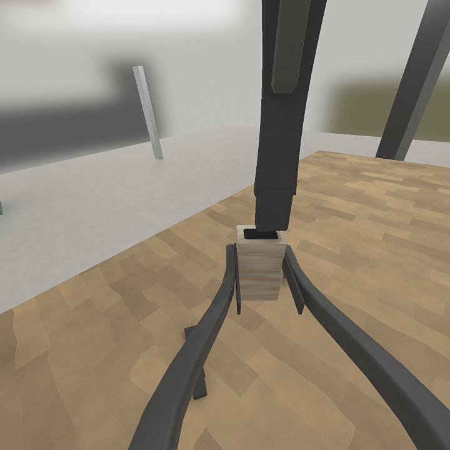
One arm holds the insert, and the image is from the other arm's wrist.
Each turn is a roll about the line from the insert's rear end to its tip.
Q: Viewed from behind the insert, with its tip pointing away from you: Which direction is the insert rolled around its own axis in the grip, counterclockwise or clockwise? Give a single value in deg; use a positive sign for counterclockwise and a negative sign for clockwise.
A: 0
